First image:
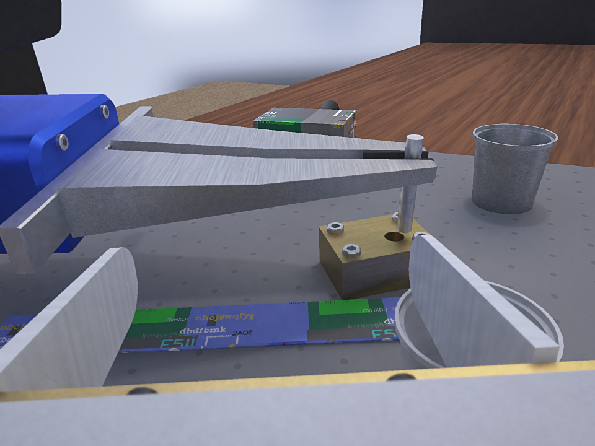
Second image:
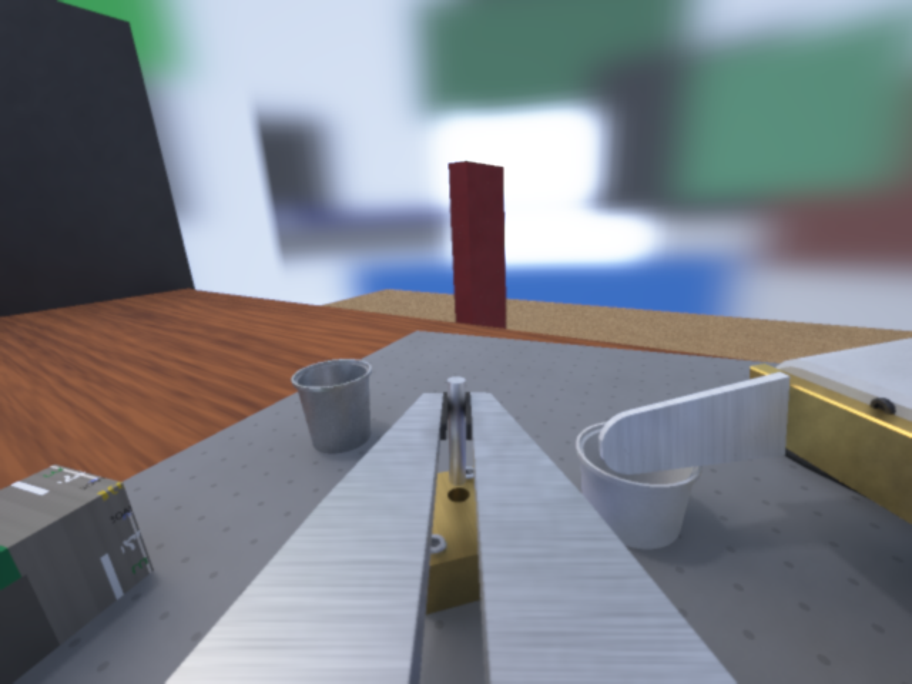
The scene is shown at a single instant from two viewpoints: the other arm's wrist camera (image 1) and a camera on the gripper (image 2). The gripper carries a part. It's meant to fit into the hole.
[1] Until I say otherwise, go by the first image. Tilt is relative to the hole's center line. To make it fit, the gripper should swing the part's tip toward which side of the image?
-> Right
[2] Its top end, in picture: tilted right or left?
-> right
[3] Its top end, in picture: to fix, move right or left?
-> left
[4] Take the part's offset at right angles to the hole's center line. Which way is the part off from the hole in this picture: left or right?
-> right
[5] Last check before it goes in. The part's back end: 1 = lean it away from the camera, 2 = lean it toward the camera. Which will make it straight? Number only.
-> 1
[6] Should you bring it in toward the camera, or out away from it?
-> In toward the camera
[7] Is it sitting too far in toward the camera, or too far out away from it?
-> Too far out away from it
